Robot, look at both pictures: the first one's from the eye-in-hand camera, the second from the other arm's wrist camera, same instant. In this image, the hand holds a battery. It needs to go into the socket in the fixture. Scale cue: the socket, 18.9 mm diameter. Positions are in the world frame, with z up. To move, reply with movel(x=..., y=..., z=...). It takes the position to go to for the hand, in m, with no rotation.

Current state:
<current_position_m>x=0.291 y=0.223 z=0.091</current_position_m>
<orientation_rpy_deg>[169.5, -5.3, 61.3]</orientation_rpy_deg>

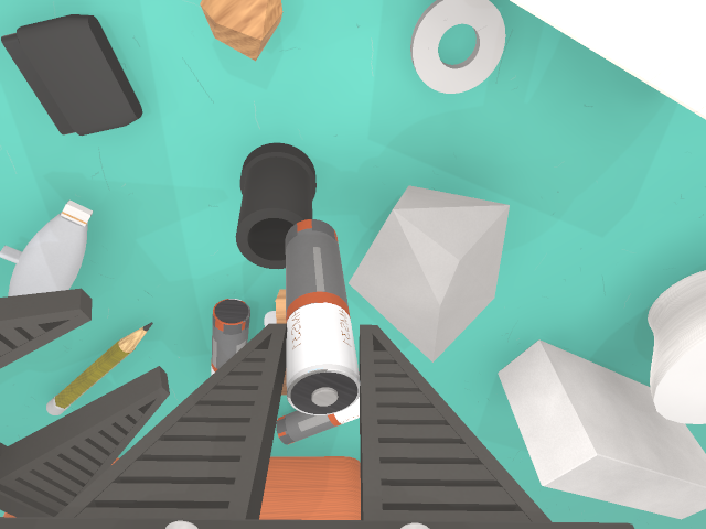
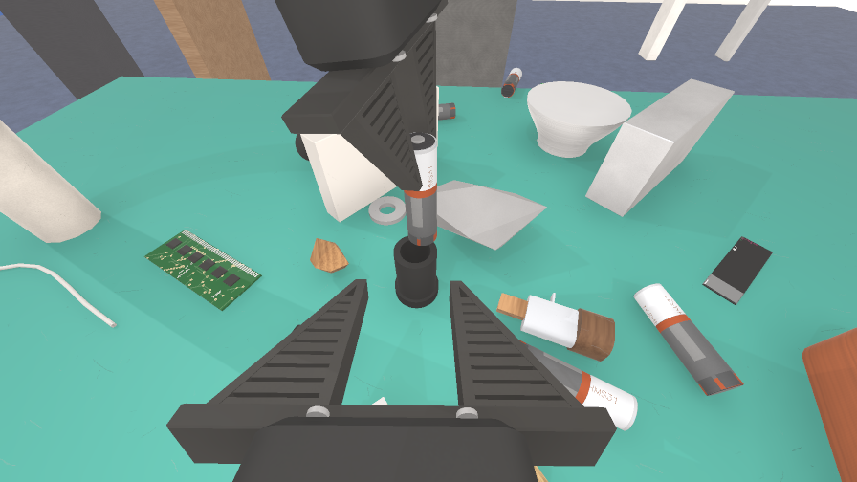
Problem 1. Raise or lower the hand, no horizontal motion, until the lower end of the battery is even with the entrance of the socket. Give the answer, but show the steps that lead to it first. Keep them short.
Now at x=0.291 y=0.223 z=0.091
Move by x=0.000 y=0.000 z=-0.001
x: 0.291 + 0.000 = 0.291
y: 0.223 + 0.000 = 0.223
z: 0.091 - 0.001 = 0.090
Final answer: movel(x=0.291, y=0.223, z=0.090)
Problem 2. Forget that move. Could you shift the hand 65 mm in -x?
movel(x=0.226, y=0.223, z=0.091)
